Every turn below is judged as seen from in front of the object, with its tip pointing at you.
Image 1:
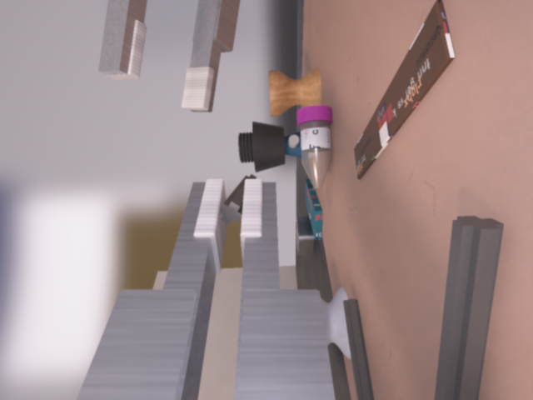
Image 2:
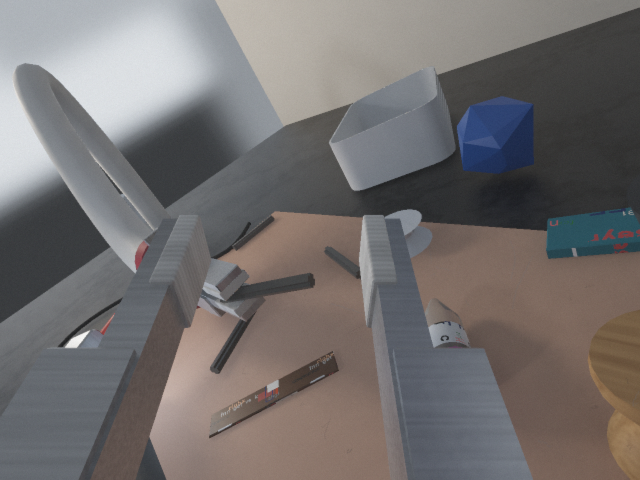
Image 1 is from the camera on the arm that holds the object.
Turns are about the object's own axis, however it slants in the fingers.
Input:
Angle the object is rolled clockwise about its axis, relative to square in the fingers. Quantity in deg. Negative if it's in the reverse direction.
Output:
-30
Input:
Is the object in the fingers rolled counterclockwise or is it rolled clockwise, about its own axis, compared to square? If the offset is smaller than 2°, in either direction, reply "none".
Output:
Counterclockwise
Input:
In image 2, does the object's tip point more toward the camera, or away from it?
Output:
Toward
